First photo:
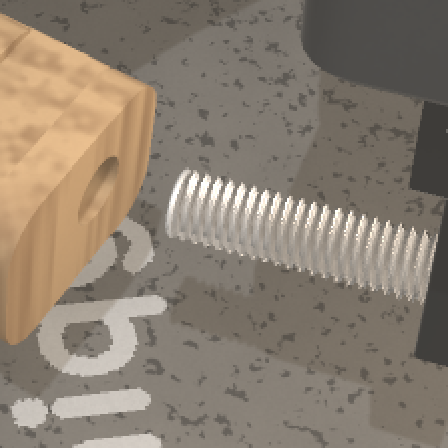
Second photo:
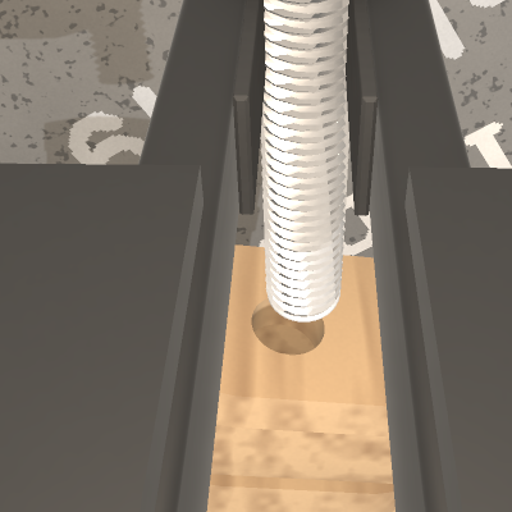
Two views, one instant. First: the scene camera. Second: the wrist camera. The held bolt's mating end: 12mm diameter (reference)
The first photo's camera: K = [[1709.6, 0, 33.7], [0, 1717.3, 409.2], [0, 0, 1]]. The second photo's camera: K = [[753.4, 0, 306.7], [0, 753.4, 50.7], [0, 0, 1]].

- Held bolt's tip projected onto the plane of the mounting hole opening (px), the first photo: [101, 164]
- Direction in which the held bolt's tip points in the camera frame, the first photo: [-0.92, -0.28, 0.27]
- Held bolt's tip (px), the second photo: [303, 291]
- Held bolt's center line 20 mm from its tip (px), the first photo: [292, 232]
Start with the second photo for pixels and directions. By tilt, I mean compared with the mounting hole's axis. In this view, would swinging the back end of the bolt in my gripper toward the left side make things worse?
Yes
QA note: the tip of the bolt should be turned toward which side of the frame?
Left
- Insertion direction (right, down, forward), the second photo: [-0.18, 0.87, 0.47]
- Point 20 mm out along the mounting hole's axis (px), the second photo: [308, 237]
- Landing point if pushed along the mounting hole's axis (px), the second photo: [288, 354]
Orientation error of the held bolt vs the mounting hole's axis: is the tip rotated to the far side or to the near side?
Far side
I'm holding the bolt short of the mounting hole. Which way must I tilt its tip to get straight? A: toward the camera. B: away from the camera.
A
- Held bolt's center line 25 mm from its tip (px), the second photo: [304, 176]
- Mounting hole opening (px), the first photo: [98, 191]
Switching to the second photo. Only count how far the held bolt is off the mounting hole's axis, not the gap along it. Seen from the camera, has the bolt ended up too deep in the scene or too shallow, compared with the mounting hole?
Too shallow
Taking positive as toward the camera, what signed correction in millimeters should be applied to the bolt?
-6.3 mm
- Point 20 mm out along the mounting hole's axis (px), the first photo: [199, 242]
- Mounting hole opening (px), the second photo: [288, 323]
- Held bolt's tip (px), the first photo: [176, 202]
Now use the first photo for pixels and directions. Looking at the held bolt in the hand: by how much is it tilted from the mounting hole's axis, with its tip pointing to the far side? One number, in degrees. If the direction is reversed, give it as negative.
-1.8
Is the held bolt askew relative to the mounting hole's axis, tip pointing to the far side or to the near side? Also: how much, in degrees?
1.8° to the near side
